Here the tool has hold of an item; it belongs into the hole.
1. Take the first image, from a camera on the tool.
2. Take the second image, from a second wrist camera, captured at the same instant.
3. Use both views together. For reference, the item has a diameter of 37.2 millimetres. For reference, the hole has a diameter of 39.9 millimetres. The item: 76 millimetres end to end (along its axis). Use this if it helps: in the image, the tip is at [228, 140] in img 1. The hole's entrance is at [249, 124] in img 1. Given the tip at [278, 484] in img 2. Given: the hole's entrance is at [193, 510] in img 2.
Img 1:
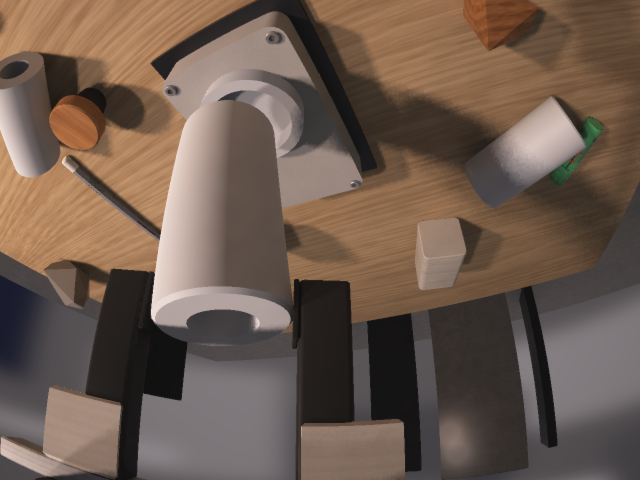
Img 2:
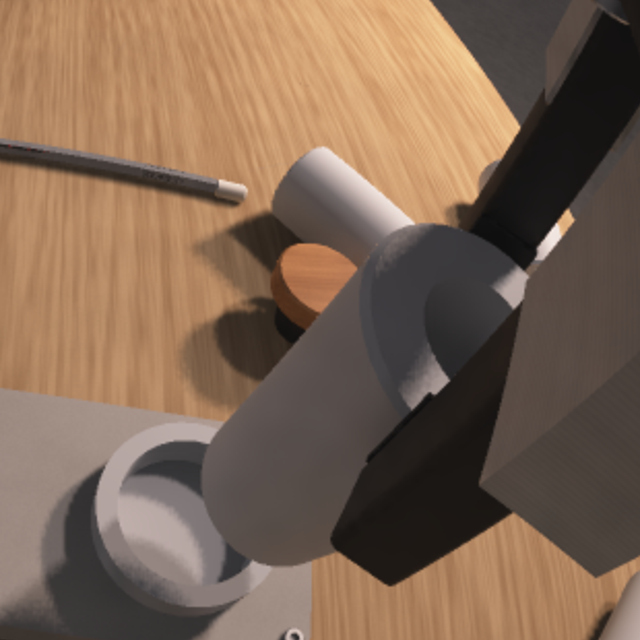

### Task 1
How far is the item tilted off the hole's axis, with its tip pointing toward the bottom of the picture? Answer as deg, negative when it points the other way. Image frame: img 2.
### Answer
-10

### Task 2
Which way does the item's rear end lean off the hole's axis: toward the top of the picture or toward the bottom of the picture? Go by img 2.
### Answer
down

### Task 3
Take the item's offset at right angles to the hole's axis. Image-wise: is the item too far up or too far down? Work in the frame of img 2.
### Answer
Too far down

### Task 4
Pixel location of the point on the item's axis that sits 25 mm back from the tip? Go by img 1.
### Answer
[225, 183]

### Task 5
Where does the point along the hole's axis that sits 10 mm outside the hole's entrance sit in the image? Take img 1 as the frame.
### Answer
[246, 138]

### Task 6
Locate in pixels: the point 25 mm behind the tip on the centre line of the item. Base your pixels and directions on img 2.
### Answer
[326, 452]

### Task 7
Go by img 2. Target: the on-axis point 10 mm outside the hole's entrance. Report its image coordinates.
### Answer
[204, 495]

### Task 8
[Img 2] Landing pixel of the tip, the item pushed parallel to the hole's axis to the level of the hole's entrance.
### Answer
[242, 524]

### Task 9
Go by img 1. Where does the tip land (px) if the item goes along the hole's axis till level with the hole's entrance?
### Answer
[238, 103]

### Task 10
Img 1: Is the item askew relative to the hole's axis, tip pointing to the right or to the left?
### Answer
left

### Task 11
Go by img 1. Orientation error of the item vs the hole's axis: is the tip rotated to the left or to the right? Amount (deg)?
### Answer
6° left

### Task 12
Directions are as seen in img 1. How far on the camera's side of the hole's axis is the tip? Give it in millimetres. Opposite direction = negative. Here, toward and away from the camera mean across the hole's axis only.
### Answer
11.2

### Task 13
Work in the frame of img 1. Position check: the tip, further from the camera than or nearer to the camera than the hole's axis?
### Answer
nearer
